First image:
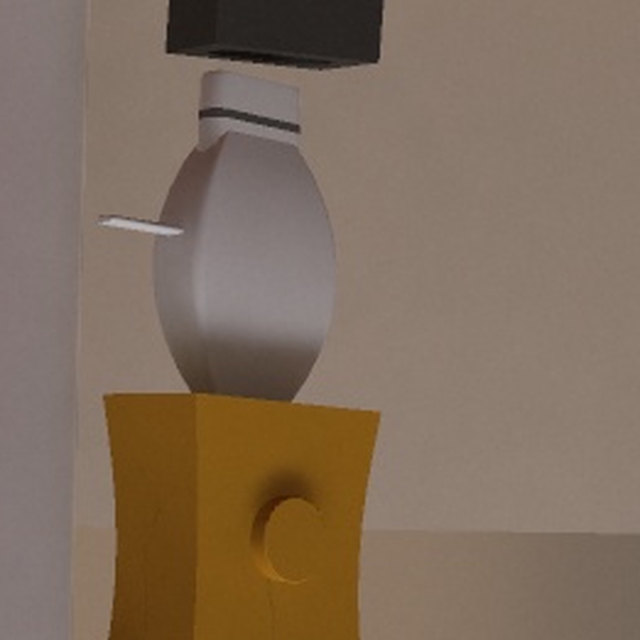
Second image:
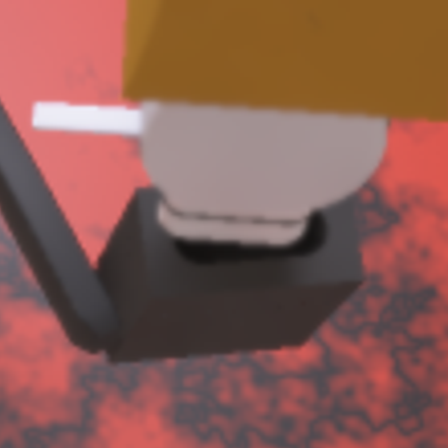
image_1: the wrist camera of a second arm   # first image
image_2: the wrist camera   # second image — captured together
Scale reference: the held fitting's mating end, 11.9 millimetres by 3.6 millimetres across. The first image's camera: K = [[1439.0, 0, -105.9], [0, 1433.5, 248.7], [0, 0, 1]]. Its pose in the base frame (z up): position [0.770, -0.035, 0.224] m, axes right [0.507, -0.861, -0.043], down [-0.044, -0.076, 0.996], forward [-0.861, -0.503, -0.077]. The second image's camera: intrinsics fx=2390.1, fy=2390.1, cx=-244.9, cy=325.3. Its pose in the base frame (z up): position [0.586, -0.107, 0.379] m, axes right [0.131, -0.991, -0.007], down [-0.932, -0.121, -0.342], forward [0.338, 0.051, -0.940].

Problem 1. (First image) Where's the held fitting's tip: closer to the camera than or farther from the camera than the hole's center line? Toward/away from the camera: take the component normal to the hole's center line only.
closer

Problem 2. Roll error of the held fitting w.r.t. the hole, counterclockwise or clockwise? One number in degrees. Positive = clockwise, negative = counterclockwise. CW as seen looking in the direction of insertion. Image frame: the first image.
+11

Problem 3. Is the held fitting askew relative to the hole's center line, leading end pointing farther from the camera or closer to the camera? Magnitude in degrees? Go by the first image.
9 degrees farther

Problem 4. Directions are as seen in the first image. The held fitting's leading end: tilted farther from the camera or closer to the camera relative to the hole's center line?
farther

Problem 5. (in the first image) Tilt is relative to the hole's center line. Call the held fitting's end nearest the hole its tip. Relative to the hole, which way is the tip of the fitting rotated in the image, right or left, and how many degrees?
Left, 2 degrees

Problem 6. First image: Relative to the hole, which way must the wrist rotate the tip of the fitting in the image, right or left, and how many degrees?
Right, 2 degrees
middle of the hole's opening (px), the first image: (270, 57)
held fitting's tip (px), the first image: (251, 82)
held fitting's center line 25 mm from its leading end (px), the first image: (243, 334)
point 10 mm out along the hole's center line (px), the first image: (263, 158)
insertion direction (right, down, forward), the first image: [0.07, -1.00, -0.02]
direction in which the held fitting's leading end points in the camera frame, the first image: [0.07, -0.99, 0.15]
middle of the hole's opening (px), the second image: (250, 233)
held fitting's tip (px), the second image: (230, 222)
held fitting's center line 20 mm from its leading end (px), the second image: (264, 107)
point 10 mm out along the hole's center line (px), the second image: (276, 197)
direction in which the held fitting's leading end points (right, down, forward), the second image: [0.05, 0.39, 0.92]
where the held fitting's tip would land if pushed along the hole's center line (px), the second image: (224, 231)
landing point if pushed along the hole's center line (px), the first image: (253, 55)

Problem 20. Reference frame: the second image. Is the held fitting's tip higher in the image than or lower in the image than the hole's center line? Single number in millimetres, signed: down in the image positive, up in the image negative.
-0.2
